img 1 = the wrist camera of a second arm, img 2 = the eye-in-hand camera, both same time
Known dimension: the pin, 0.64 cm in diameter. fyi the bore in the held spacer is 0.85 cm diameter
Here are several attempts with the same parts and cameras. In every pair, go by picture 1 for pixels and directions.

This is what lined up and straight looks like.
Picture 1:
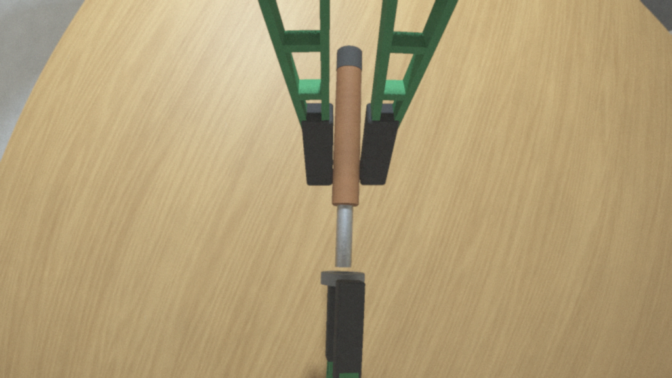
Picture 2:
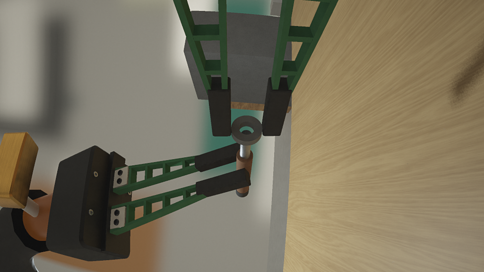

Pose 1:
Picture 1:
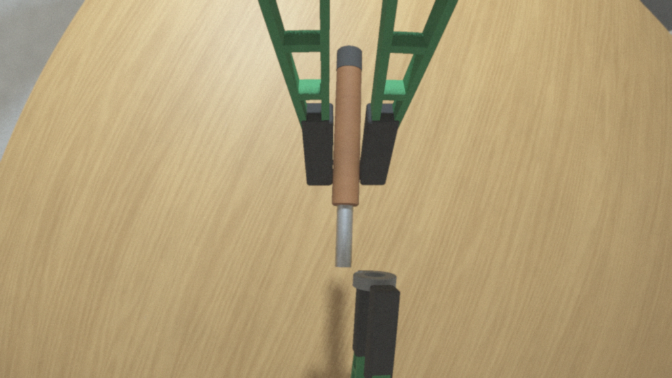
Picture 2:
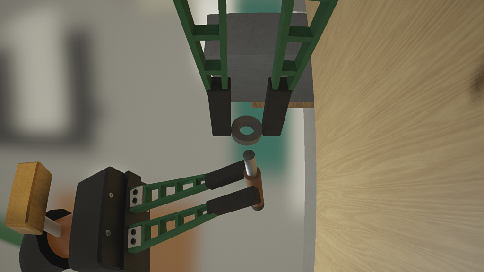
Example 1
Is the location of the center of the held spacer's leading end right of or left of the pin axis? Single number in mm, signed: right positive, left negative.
12
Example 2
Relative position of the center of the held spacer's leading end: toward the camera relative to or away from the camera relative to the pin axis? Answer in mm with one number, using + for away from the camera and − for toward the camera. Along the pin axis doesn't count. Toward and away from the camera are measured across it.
2
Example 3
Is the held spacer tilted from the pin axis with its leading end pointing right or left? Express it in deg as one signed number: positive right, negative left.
1
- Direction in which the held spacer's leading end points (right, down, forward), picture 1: [0.05, -1.00, 0.02]

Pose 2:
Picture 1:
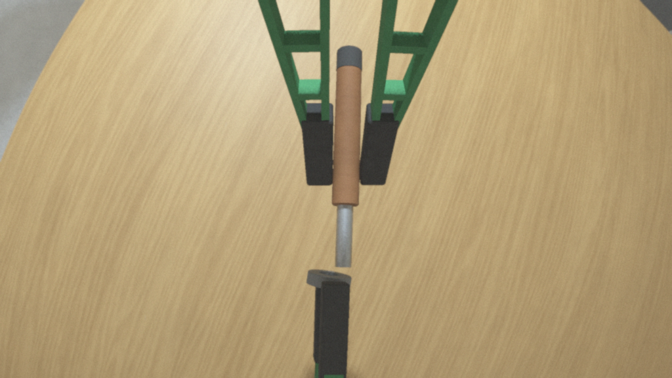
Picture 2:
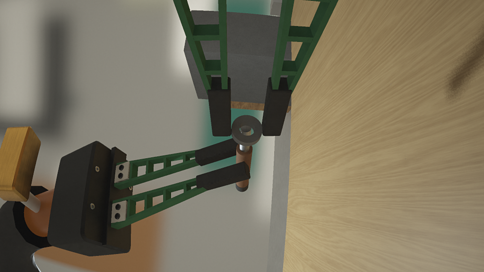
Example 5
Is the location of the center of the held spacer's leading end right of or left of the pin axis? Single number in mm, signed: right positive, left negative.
-5
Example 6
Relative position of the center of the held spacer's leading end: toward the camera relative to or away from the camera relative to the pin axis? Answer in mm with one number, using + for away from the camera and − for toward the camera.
-1
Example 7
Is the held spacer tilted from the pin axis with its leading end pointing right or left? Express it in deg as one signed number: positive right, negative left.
7
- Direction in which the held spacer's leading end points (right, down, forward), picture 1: [0.16, -0.98, 0.08]

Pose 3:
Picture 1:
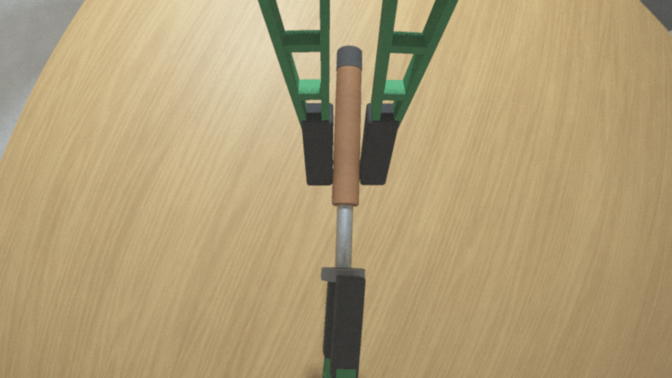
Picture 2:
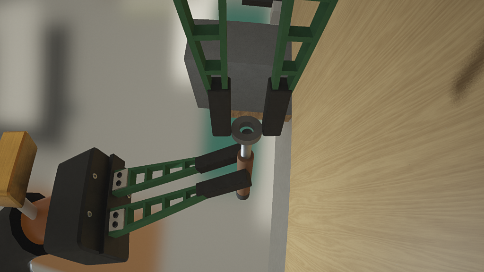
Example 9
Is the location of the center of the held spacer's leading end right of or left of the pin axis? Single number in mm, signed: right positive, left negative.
0
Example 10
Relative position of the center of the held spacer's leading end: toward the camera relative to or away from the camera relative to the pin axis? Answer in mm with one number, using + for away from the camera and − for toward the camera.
0
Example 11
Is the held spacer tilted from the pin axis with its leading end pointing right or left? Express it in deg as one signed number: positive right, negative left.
0
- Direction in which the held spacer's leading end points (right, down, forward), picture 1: [0.03, -0.99, 0.15]

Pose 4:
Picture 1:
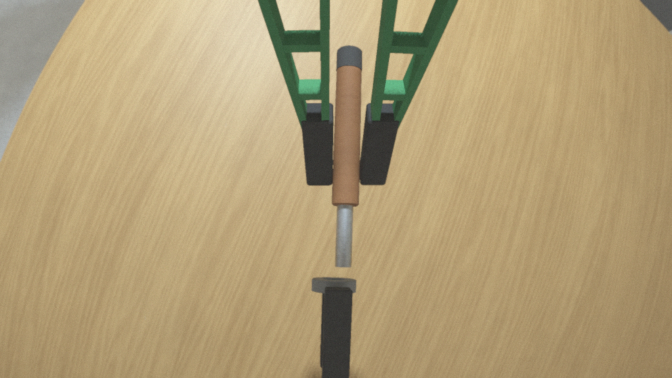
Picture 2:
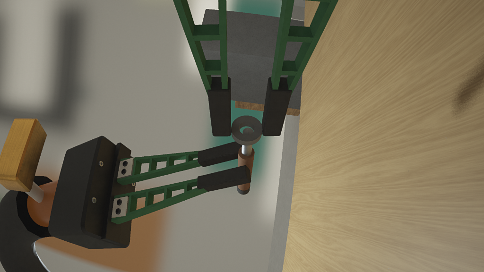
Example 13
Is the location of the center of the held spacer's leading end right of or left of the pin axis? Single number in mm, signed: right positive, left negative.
-3
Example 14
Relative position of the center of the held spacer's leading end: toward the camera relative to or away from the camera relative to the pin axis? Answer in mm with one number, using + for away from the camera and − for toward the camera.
-2
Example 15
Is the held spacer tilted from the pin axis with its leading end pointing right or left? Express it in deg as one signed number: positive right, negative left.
0
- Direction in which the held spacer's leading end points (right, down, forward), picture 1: [0.04, -0.99, 0.14]

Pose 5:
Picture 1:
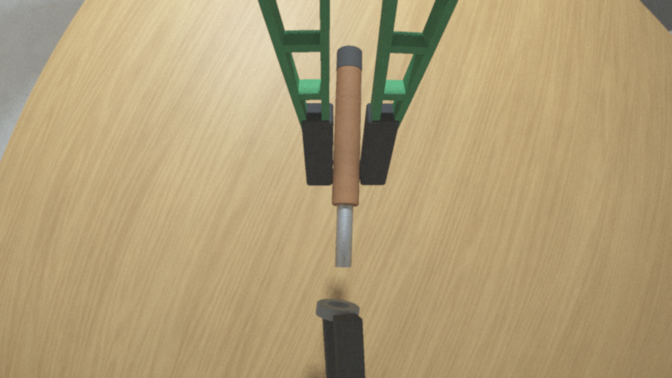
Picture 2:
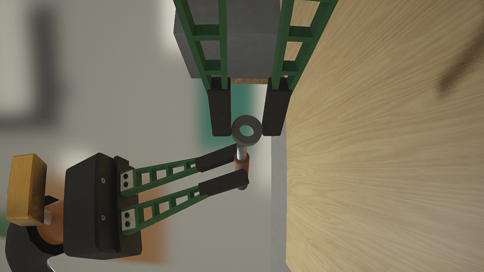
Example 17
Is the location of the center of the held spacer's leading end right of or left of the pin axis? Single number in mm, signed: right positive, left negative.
-1
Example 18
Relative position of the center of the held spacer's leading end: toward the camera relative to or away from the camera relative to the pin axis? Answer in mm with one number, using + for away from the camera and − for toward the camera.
2
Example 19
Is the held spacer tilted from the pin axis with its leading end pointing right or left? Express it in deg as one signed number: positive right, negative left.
6
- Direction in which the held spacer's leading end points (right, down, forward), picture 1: [0.14, -0.99, 0.04]
